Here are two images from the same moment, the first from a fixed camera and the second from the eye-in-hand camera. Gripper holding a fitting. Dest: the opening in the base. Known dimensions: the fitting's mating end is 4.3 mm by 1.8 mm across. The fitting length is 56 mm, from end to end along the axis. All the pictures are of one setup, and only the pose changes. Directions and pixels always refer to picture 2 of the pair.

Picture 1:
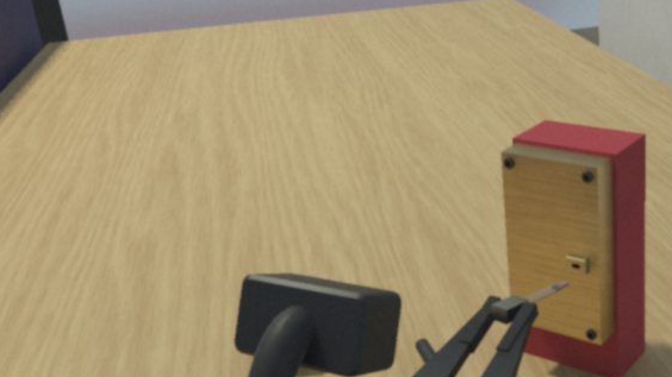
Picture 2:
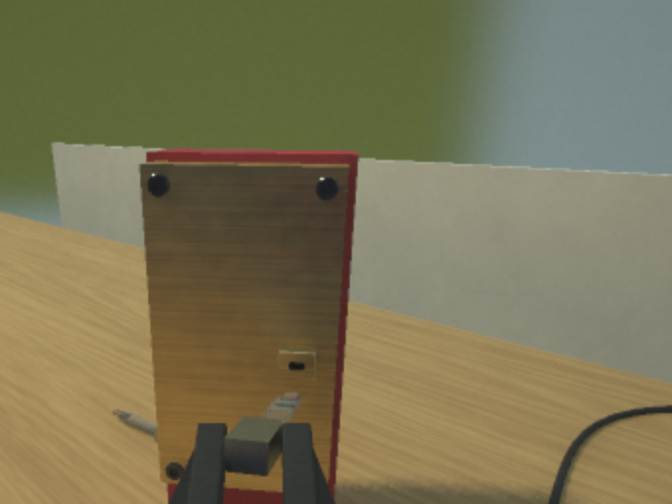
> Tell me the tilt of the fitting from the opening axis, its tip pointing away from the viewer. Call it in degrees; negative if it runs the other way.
7
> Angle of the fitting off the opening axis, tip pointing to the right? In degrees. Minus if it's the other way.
7
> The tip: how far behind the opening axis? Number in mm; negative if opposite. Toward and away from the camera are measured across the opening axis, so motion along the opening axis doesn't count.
5

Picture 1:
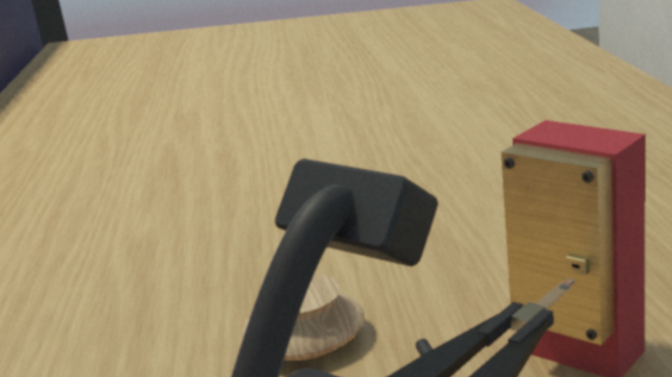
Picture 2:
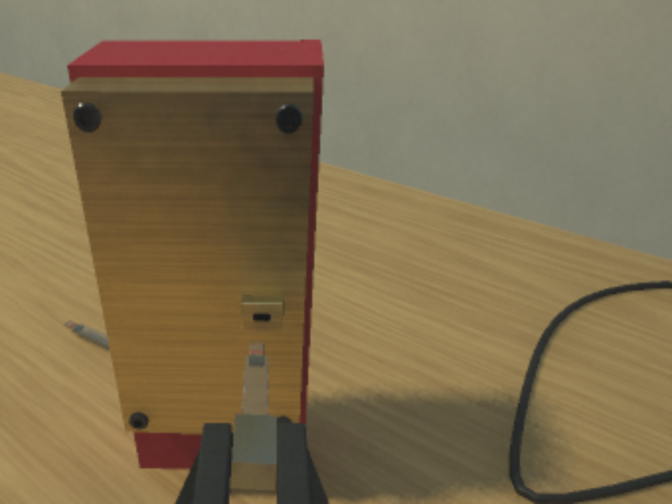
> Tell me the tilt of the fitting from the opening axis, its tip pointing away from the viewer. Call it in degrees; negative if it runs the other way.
3
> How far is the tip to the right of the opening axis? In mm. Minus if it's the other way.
-1
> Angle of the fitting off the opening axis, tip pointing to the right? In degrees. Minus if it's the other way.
-2
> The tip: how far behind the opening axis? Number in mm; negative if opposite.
8
